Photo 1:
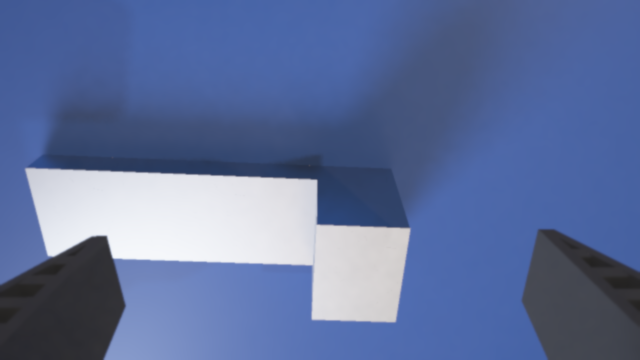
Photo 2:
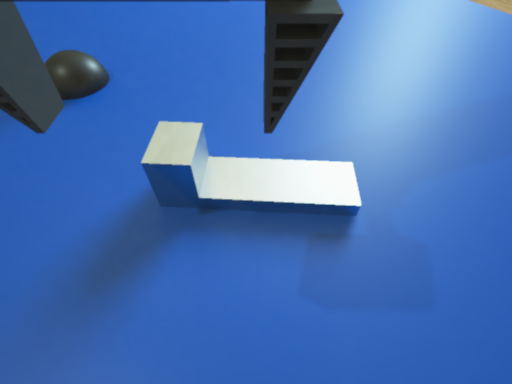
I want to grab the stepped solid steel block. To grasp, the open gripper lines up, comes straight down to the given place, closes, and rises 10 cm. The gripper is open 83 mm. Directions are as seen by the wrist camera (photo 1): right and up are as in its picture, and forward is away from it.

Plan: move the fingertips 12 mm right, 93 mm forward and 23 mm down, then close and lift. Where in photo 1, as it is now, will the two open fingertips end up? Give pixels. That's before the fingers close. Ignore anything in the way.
(246, 285) and (455, 282)

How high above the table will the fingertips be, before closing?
15 mm

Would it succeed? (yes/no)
yes

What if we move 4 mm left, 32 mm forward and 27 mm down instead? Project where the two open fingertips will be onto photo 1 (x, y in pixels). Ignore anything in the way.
(151, 350) and (459, 346)
